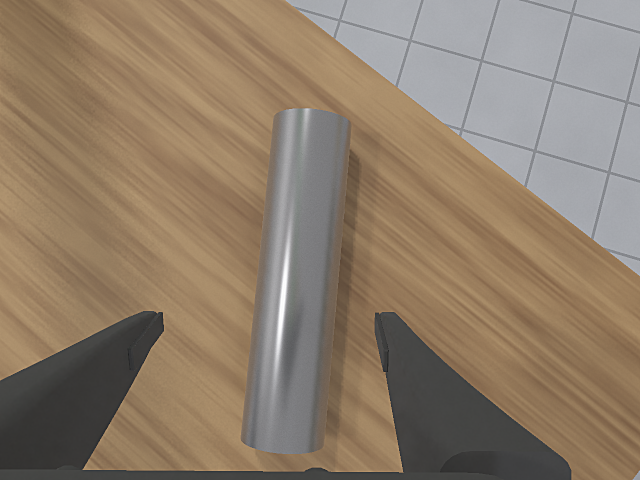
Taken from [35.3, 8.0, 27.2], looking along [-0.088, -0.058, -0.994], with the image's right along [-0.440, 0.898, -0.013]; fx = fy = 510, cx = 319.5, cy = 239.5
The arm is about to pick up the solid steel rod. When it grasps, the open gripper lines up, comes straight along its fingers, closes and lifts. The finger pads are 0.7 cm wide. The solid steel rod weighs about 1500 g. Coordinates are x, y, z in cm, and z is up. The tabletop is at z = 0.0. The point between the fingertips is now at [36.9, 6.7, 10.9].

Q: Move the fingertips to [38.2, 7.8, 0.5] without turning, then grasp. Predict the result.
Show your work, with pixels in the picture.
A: Open fingertips: [234, 342] and [364, 342]
Their height above the table: 0.5 cm
Way in: clear.
The fingers overlap it by 3.8 cm from their tips.
Width at the pads: 4.0 cm
Once gripped, the pads press on it head-on.
Weight: about 1500 g
Center of mass: [298, 276]
That's more twist than the pads can resist.
Answer: It swings in the fingers, since they grip too far from its center of mass.

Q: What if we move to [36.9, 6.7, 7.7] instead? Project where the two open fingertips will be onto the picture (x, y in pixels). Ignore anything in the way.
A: [189, 316] and [366, 317]

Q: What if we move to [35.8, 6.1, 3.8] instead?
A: [212, 283] and [359, 284]
